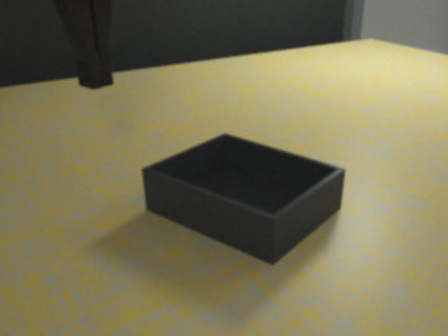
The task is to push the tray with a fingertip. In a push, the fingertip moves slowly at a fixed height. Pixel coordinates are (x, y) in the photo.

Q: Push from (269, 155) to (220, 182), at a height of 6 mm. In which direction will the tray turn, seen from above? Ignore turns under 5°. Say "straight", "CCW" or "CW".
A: CCW
